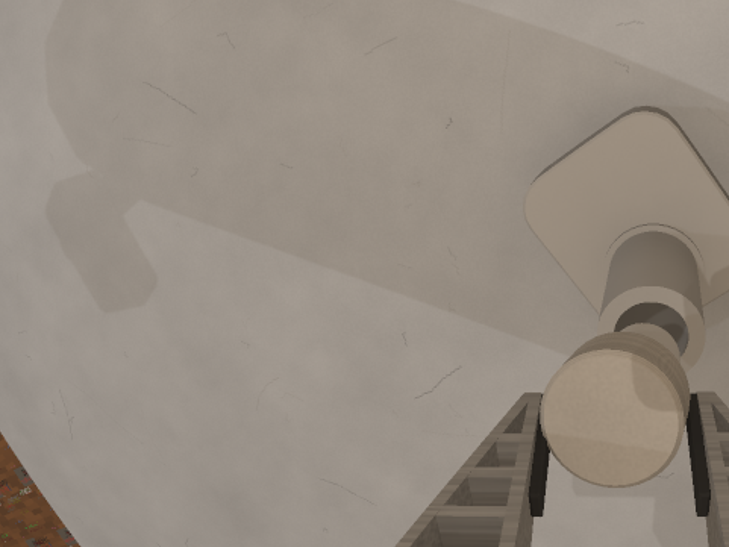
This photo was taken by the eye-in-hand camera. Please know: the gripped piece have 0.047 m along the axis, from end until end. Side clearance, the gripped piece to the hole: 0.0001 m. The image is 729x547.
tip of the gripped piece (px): (644, 358)
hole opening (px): (651, 336)
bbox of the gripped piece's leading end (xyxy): [608, 323, 680, 393]
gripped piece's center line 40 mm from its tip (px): (616, 410)
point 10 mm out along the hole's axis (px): (650, 354)
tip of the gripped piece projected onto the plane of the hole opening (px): (645, 338)

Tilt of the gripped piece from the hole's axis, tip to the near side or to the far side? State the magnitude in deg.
far side, 12°

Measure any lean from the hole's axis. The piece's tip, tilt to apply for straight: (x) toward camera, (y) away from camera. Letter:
x

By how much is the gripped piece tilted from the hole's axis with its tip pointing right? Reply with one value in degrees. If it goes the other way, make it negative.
+6

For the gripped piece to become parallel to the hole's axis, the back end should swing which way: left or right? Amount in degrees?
right, 6°

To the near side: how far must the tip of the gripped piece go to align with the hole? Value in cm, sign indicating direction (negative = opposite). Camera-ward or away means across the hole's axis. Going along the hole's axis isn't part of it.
+0.1
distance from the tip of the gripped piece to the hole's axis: 0.2 cm
